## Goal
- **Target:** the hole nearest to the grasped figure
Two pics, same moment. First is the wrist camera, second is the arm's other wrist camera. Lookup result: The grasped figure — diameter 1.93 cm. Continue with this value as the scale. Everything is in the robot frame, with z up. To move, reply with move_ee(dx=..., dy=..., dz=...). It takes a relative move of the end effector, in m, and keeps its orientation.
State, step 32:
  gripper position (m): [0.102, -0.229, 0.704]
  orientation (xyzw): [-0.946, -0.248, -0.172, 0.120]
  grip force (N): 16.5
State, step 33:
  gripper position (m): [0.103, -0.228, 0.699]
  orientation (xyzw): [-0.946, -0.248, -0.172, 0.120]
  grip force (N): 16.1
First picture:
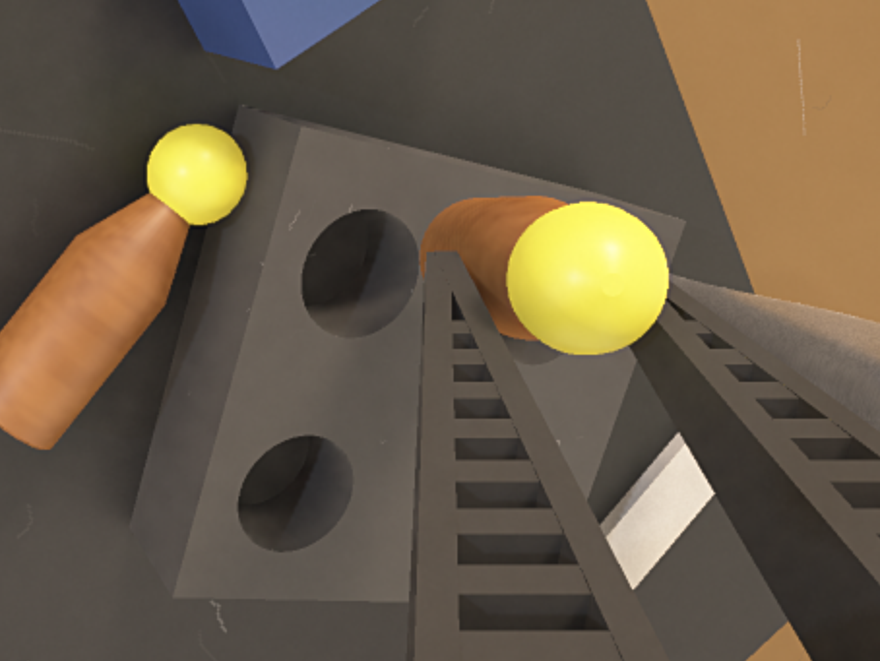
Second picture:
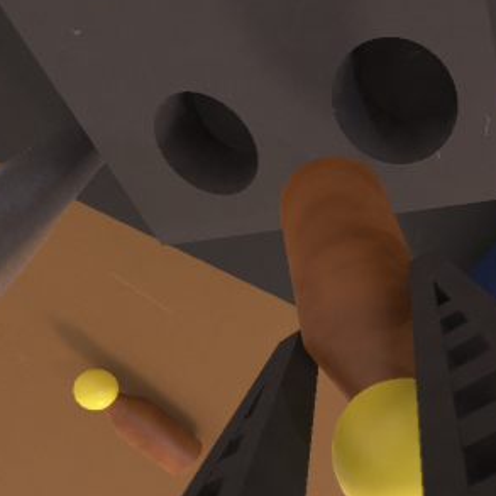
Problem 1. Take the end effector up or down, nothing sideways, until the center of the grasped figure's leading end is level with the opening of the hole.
move_ee(dx=0.000, dy=0.000, dz=-0.015)
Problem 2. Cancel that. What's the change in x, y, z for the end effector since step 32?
[0.001, 0.001, -0.005]
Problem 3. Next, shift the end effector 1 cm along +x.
move_ee(dx=0.010, dy=0.000, dz=0.000)
